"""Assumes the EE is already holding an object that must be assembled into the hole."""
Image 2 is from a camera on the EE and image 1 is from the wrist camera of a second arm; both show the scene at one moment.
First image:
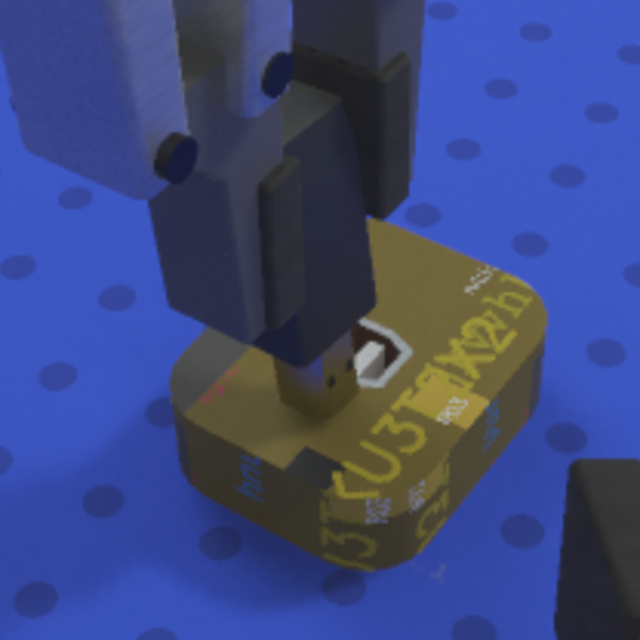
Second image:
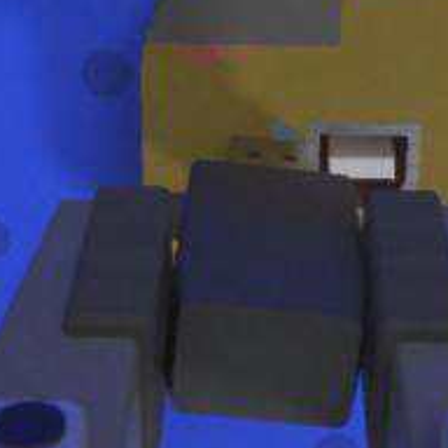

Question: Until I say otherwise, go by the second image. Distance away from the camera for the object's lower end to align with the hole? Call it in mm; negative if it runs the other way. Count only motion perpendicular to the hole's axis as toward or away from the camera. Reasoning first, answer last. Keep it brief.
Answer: The second image: tip at (267, 173), hole at (362, 171)
The first image: tip at (323, 396), hole at (363, 354)
Let g be the gap along the axis, d the offset away from the second image's camera, and s the offset to the right in the second image
s ≈ -9.4 mm
In the second image it looks -0.9 mm out along the axis: 0.43 g + 0.9 d + 0.07 s = -0.9
In the first image it looks -5.2 mm out along the axis: 0.7 g - 0.35 d + 0.62 s = -5.2
Solving: g = 0.6 mm, d = -0.6 mm
=> +0.6
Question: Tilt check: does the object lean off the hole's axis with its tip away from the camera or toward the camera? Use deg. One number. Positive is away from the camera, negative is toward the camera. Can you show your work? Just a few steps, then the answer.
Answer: If it were straight, the object would be seen about 26° from end-on
It's seen about 19° from end-on
Its tail end leans 26 - 19 = 7° toward the camera, so its tip points away from the camera
=> +7
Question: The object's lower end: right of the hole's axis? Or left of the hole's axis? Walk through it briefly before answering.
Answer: Tip at (267, 173), hole at (362, 171)
Gap along the axis ≈ 0.6 mm
Pushed straight in, it lands at (267, 171)
Its miss has a component of 94.9 px left
Scale that way ≈ 10.14 px/mm
Offset = 94.9 / 10.14 = 9.4 mm
=> left
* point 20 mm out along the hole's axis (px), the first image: (363, 238)
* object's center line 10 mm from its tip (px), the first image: (313, 336)
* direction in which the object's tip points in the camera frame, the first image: [0.14, 0.74, 0.65]
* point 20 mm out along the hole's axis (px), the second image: (374, 272)
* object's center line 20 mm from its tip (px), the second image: (266, 249)
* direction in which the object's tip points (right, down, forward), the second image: [0.00, -0.27, 0.96]
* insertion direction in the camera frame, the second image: [0.01, -0.38, 0.92]
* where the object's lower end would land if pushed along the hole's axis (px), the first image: (323, 399)
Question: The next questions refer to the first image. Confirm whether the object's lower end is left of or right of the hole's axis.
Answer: left
